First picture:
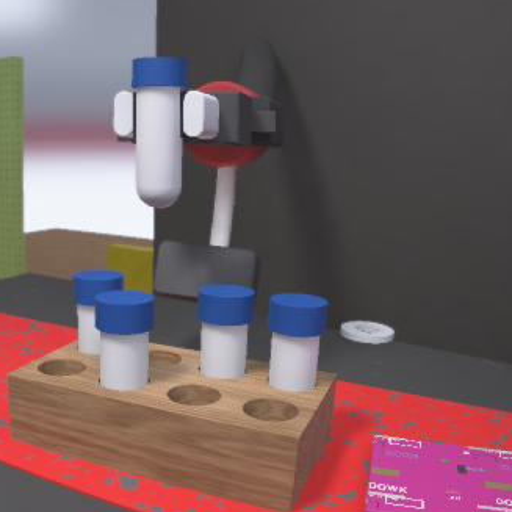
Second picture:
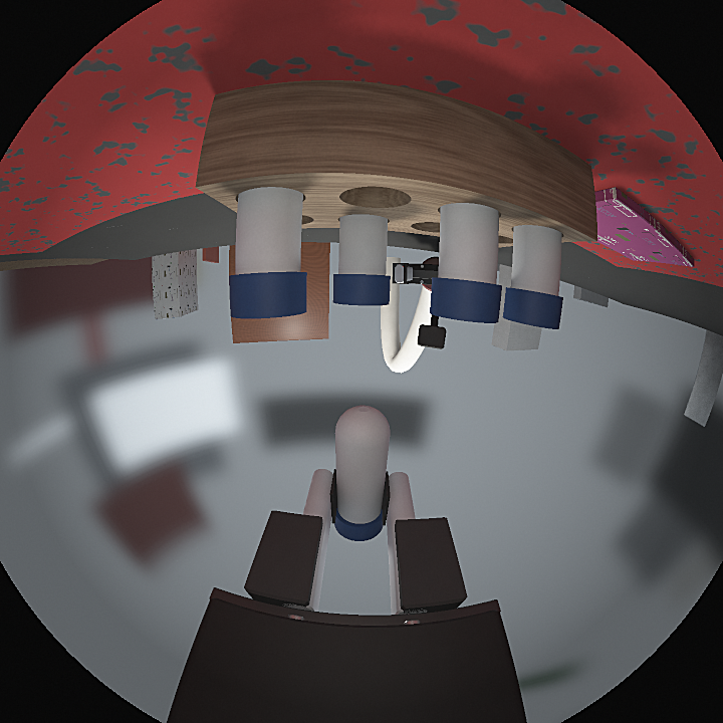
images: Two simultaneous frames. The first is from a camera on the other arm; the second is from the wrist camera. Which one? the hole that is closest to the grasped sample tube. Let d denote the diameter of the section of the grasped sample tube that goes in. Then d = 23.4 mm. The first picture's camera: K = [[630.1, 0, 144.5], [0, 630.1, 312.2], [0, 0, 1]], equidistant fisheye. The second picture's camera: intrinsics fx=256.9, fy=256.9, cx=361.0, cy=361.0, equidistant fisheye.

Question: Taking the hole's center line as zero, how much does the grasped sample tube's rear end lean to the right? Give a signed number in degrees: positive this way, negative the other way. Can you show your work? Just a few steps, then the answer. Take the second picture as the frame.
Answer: Tip at (363, 409)
50 mm back along its center line: (360, 493)
If it were straight, that would be at (360, 493)
The difference has a component of 0.0 px to the left
At about 1.97 px/mm, that's 0.0 / 1.97 = 0.0 mm
Its rear end leans asin(0.0 / 50) = 0° that way
=> 0
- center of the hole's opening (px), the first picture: (158, 358)
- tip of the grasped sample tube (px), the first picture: (158, 207)
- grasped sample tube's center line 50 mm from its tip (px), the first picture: (159, 110)
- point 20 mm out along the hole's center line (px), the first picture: (158, 322)
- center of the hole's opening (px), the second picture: (375, 198)
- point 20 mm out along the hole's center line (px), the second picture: (373, 251)
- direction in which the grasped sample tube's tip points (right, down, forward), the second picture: [0.03, -0.95, -0.31]
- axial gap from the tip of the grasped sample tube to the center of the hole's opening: 80.9 mm
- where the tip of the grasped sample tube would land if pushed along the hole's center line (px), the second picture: (371, 197)
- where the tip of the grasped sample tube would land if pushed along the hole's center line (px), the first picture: (155, 357)
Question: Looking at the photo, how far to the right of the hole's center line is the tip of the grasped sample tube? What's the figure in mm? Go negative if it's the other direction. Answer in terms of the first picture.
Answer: -1.3
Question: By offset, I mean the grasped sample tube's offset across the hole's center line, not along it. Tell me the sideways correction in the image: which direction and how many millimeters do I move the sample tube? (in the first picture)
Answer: Right, 1.3 mm
